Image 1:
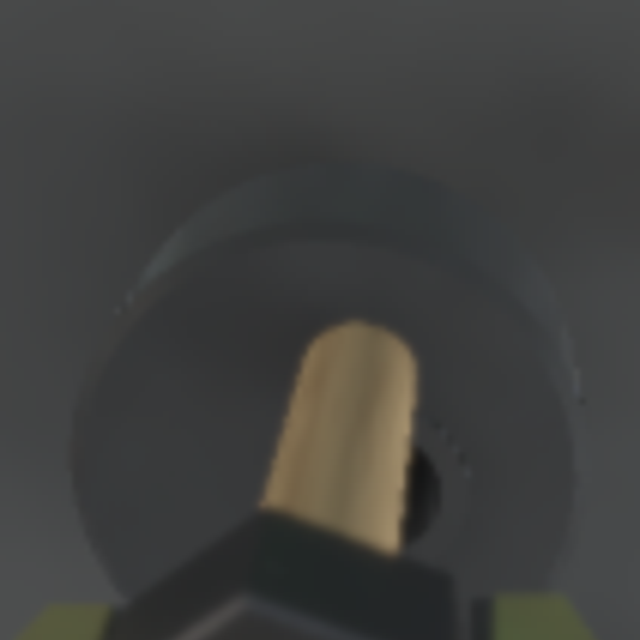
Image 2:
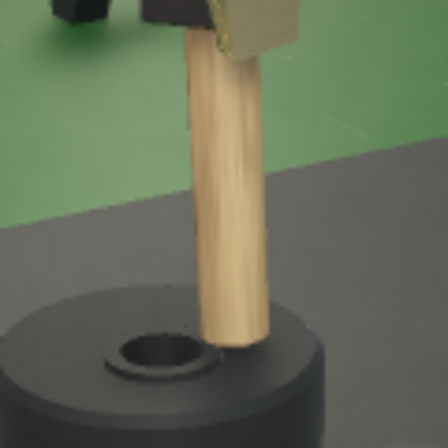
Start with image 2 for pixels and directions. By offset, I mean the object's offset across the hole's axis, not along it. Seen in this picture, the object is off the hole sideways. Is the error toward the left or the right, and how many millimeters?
Toward the right, 11.4 mm
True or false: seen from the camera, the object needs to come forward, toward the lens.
True
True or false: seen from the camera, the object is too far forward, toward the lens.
False
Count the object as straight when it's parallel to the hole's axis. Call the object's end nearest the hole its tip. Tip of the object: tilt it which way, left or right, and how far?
2° to the left
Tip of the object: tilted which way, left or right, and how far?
2° to the right
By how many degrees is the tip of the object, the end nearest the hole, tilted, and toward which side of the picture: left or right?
2° to the right
